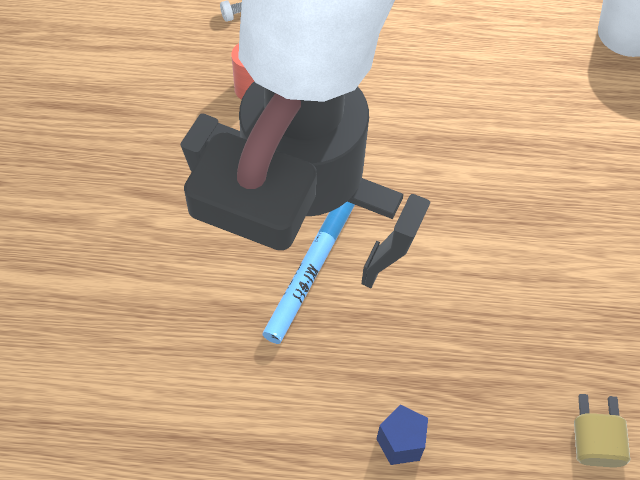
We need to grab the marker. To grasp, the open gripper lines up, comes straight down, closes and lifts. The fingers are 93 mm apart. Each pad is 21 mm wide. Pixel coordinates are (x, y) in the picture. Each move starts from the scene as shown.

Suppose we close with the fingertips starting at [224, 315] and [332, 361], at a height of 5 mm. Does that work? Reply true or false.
true

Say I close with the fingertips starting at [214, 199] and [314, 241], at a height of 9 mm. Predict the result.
A finger hits the marker on the way in.

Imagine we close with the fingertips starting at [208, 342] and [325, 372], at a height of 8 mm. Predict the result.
The fingers miss it, and close on air.

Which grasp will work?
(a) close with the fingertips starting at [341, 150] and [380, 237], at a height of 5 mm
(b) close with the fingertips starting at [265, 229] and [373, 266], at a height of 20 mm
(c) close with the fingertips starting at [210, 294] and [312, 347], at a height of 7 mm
(c)
